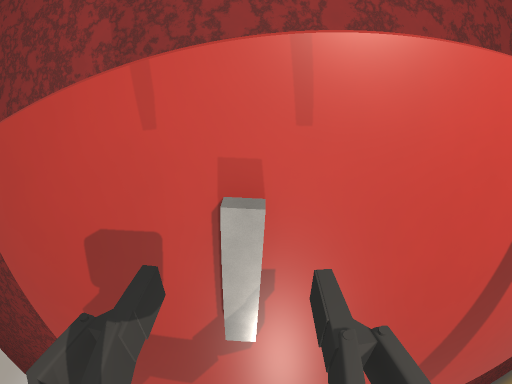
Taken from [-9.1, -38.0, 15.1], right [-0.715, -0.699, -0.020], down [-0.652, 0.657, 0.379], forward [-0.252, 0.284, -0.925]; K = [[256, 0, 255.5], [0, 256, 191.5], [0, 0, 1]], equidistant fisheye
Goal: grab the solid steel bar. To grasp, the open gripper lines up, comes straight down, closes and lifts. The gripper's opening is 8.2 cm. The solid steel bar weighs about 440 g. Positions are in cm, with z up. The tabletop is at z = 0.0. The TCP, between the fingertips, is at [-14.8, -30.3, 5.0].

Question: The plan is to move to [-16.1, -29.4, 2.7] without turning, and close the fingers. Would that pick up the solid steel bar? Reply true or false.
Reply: false
